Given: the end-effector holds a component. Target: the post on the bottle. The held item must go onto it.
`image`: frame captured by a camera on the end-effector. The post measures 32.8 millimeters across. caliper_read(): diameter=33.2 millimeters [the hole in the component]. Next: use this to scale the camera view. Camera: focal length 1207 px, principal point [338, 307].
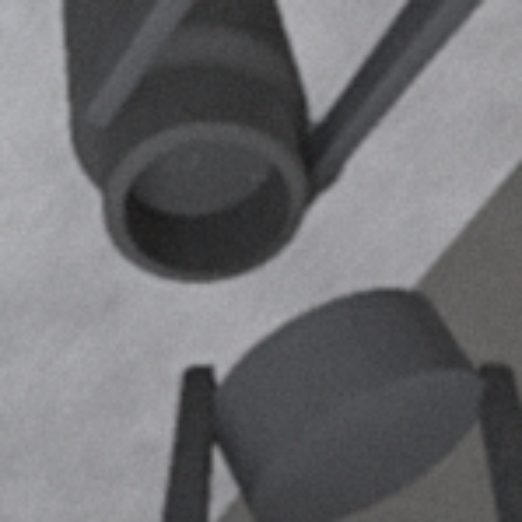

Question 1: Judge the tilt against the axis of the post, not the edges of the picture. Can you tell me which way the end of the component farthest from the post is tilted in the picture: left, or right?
Right
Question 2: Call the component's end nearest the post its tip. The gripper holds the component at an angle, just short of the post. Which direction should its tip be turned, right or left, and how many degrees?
Right, 15 degrees
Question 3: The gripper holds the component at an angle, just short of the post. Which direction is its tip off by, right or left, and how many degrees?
Left, 15 degrees
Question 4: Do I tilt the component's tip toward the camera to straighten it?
No.
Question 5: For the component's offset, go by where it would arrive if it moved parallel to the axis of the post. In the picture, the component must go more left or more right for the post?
More left
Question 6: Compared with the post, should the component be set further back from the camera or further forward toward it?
Further forward
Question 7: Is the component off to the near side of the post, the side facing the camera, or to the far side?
far
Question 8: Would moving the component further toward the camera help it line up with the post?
Yes
